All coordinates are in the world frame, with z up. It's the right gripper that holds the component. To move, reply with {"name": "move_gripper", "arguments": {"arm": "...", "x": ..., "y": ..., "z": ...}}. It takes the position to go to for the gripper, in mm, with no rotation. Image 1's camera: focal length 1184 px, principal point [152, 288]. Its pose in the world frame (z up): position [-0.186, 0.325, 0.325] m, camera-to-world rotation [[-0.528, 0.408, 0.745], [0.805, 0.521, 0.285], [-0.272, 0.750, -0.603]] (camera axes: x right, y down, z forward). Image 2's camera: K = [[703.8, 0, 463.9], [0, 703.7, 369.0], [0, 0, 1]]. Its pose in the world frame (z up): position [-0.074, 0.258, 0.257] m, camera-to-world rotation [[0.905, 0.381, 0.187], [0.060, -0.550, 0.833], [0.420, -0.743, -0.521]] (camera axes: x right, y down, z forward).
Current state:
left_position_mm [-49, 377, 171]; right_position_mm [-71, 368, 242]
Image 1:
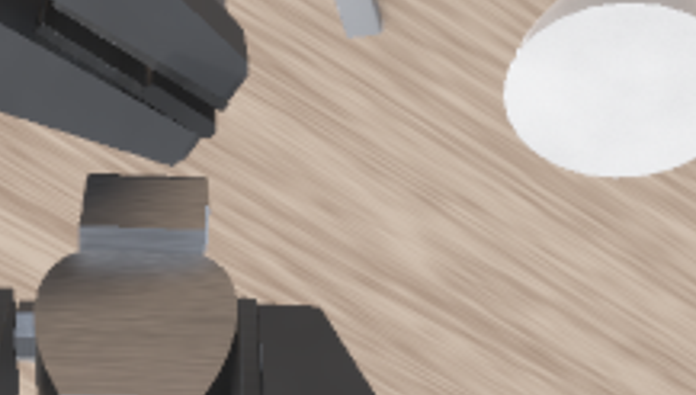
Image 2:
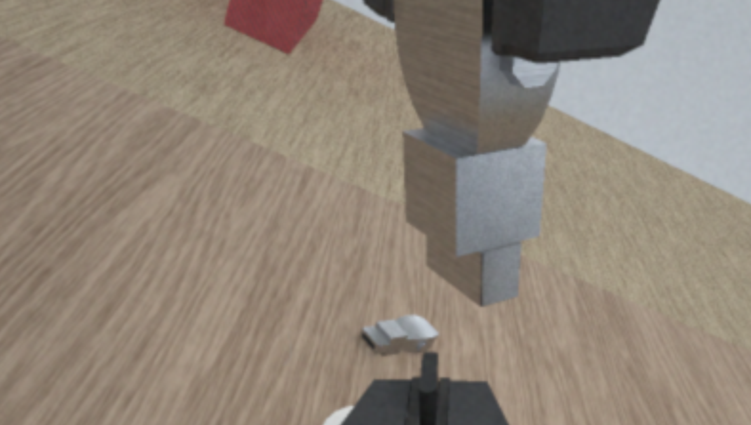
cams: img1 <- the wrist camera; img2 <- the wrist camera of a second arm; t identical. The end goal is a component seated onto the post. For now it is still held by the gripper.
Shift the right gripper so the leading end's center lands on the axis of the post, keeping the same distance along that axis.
{"name": "move_gripper", "arguments": {"arm": "right", "x": -78, "y": 368, "z": 239}}
